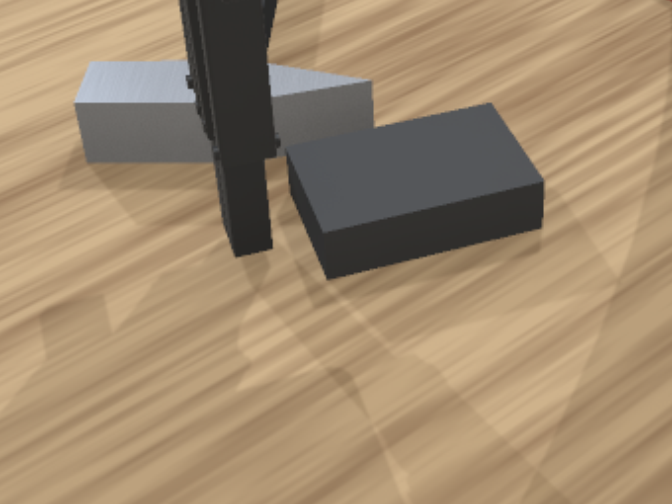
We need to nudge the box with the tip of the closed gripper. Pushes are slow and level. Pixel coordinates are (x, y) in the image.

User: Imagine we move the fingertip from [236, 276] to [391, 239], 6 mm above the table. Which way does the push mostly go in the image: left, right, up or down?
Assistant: right

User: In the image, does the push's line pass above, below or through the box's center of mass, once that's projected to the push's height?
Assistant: Below it

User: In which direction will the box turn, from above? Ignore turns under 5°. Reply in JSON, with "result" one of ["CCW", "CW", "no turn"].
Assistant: {"result": "CCW"}
